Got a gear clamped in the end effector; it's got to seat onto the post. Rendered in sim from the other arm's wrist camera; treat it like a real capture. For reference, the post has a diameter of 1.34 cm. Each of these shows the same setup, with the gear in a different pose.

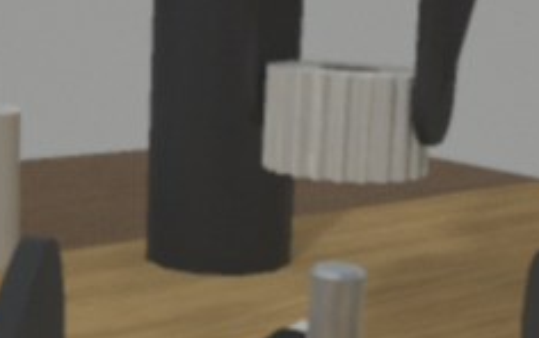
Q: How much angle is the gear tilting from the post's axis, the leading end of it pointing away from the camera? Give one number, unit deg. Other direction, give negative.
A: 0
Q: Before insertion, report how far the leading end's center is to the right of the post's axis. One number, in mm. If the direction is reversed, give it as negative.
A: 0.0
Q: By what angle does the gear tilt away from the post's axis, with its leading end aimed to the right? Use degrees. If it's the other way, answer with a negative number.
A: 0
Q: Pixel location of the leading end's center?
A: x=344, y=167
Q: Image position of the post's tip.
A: x=338, y=267
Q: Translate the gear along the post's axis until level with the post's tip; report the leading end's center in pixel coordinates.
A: x=338, y=267

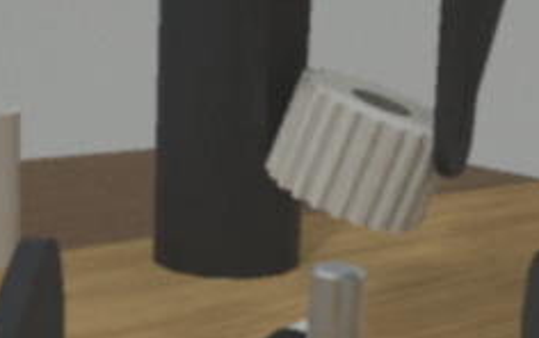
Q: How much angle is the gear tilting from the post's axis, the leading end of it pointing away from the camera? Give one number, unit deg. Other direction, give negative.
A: +6
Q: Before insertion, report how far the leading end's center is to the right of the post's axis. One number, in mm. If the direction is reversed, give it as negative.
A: +0.2
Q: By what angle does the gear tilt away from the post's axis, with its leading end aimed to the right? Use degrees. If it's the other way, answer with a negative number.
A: -18
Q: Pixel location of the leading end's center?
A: x=343, y=194
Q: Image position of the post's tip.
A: x=338, y=267
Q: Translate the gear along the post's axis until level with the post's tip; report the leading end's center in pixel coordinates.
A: x=338, y=272

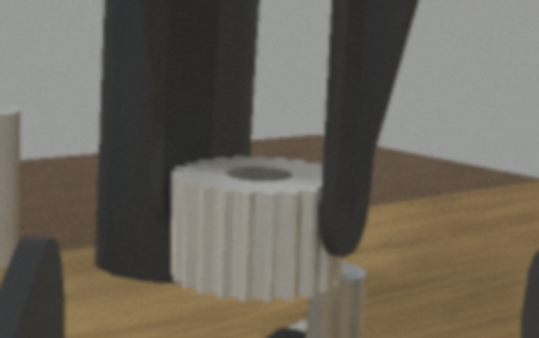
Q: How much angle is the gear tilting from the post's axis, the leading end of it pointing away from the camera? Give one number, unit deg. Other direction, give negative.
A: +3
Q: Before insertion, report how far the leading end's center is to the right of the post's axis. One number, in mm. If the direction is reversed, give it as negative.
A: -18.9
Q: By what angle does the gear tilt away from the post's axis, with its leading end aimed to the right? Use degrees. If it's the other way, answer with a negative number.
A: +1
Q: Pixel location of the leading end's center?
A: x=255, y=274
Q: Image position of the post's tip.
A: x=338, y=267
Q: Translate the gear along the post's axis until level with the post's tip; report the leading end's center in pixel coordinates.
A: x=255, y=279

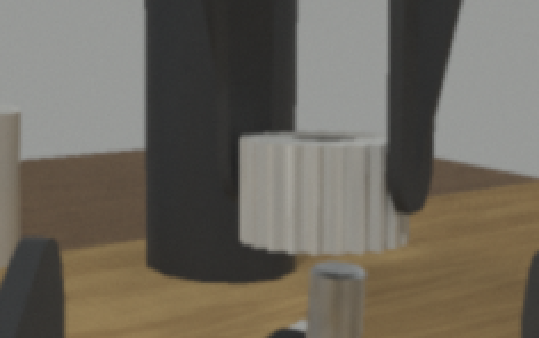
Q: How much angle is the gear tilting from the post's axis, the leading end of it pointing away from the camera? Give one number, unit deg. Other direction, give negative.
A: -3
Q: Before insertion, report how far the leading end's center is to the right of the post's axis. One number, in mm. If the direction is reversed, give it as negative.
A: -3.8
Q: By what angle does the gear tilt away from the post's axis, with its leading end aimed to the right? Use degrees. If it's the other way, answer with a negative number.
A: +3
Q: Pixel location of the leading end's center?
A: x=323, y=239
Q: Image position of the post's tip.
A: x=338, y=267
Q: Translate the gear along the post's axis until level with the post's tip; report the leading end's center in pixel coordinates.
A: x=321, y=276

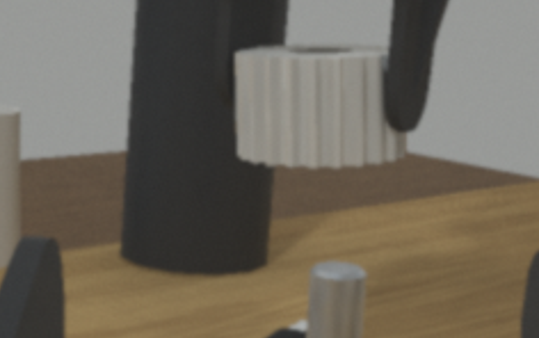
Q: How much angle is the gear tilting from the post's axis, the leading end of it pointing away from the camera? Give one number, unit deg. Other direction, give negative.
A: +1
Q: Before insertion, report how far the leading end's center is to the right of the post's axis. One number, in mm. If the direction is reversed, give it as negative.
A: -5.5
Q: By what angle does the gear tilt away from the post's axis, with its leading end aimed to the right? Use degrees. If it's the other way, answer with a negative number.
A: +4
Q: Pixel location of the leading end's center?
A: x=321, y=153
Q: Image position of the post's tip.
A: x=338, y=267
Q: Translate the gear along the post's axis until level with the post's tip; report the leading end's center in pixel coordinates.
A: x=314, y=273
